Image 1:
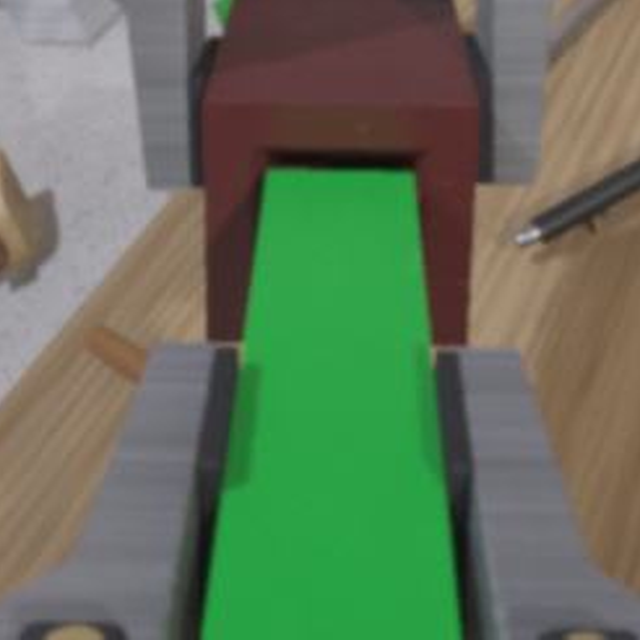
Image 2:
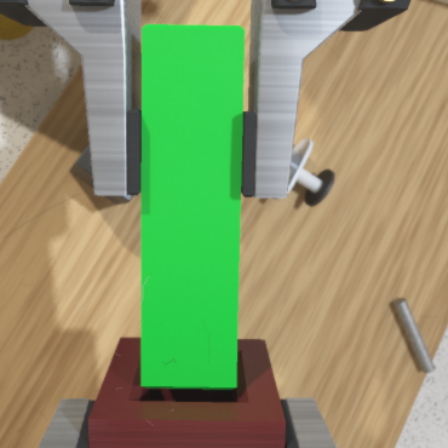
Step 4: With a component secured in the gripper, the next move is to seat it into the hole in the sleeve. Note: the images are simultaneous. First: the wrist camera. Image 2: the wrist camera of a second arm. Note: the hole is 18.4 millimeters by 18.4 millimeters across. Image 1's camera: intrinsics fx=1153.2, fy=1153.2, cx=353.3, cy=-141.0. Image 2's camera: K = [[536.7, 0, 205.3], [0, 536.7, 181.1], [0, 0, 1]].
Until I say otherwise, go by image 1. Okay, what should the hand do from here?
It's lined up and straight, so slide it straight in.
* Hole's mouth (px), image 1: [339, 228]
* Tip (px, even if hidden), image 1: [339, 232]
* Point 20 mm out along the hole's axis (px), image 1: [337, 330]
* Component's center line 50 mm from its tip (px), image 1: [332, 572]
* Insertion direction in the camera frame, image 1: [0.00, -0.24, 0.97]
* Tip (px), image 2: [190, 368]
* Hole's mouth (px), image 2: [190, 372]
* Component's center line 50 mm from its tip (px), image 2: [193, 118]
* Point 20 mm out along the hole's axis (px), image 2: [191, 276]
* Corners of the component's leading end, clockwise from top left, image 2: [154, 350], [228, 351], [231, 389], [146, 388]
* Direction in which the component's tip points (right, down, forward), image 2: [-0.02, 0.99, 0.13]
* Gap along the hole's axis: 0.9 mm
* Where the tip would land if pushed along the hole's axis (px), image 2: [190, 372]
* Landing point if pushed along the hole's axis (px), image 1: [339, 228]
